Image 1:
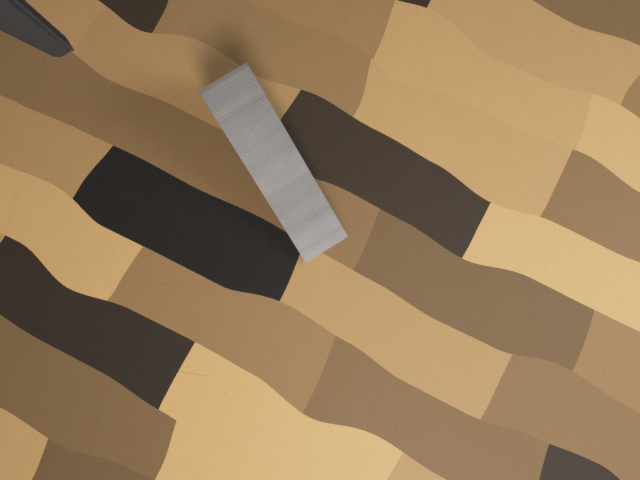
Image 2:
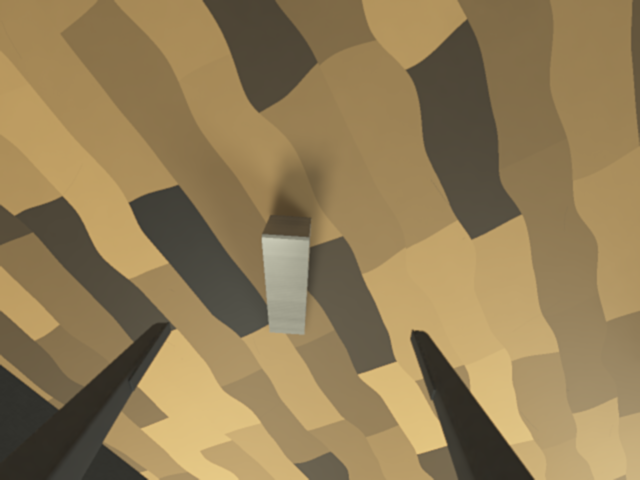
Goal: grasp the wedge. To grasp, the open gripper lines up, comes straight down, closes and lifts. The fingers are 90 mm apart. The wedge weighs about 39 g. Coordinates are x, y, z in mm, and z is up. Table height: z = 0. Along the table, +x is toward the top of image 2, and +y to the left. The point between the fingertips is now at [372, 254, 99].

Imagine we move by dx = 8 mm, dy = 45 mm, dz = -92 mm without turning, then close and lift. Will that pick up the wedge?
No.

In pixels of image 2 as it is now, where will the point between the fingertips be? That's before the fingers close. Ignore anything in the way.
[233, 219]

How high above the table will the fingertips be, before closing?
7 mm

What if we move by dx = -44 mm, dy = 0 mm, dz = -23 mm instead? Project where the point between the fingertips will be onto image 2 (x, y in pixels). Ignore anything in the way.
[298, 366]

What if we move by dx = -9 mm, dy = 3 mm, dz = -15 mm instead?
[286, 322]
